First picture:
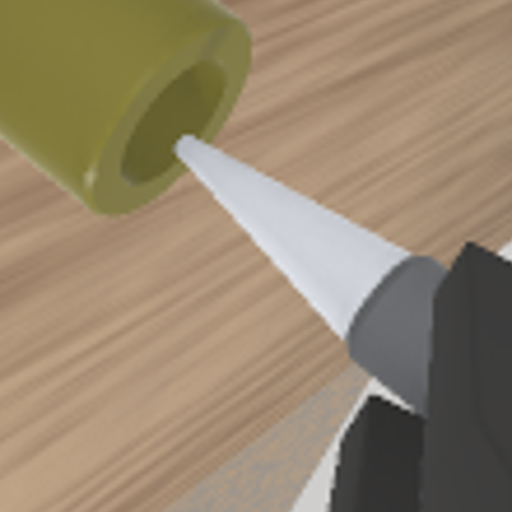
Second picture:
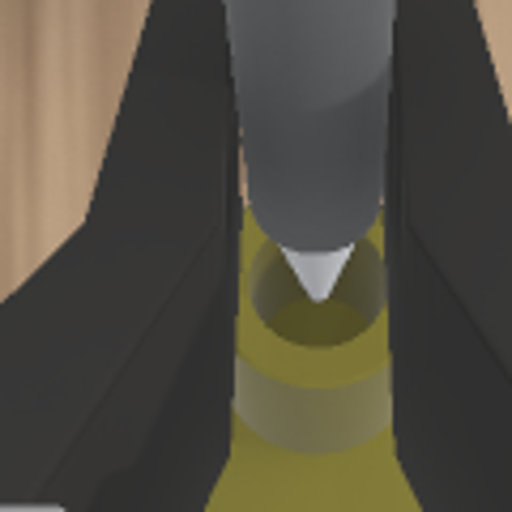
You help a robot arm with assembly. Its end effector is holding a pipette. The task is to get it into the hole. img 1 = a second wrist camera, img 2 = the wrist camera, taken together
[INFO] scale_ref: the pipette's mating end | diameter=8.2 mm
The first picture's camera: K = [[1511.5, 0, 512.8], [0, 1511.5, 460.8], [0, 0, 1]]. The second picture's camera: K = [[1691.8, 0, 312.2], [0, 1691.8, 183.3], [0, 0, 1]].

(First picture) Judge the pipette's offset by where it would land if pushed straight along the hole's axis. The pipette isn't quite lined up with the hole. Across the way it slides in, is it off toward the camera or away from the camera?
toward
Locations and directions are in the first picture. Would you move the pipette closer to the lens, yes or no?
No
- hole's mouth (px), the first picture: (175, 123)
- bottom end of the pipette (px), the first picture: (182, 143)
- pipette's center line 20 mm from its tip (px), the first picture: (389, 306)
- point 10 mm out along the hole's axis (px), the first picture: (276, 204)
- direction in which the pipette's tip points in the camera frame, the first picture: [-0.78, -0.62, 0.08]
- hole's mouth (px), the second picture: (318, 282)
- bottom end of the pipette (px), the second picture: (318, 291)
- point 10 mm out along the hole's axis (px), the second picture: (318, 235)
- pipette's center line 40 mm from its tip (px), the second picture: (311, 58)
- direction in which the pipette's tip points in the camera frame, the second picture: [0.01, 0.41, 0.91]
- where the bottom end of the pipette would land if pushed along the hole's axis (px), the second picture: (318, 299)
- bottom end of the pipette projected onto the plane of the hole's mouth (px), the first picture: (162, 127)
